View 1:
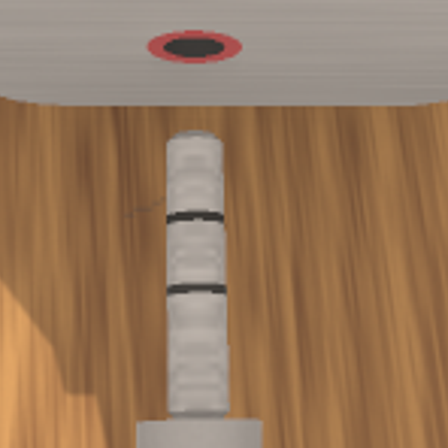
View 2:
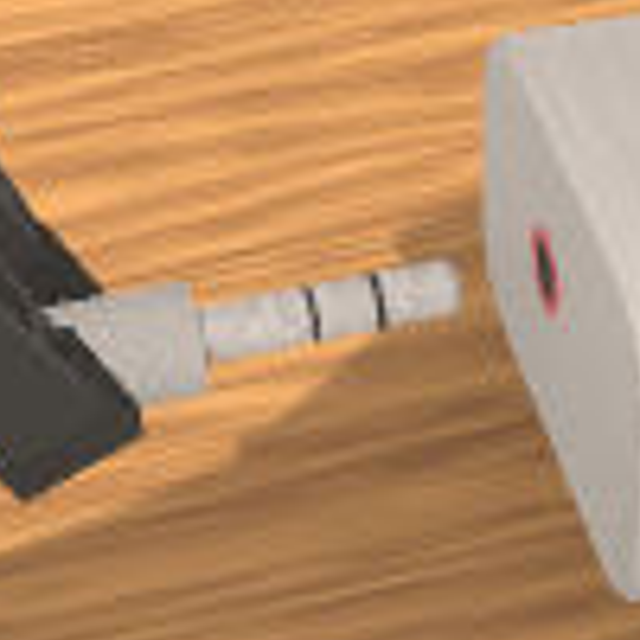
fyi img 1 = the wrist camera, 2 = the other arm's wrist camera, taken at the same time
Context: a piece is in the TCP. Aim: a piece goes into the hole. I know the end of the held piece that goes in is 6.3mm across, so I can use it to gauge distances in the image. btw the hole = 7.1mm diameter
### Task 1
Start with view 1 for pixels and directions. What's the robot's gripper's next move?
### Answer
It's lined up and straight, so guide it straight in.
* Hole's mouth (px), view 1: (194, 47)
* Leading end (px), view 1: (193, 135)
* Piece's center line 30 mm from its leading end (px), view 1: (199, 421)
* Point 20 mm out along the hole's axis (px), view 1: (193, 220)
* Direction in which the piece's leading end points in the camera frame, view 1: [-0.02, -0.91, 0.41]
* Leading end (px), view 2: (456, 285)
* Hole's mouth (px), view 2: (545, 270)
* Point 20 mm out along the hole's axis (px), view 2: (374, 298)
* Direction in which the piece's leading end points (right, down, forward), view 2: [0.95, -0.20, 0.23]
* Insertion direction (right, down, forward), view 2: [0.96, -0.16, 0.23]
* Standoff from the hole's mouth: 10.4 mm
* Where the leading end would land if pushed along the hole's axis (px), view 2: (545, 270)
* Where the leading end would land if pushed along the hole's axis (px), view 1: (194, 47)
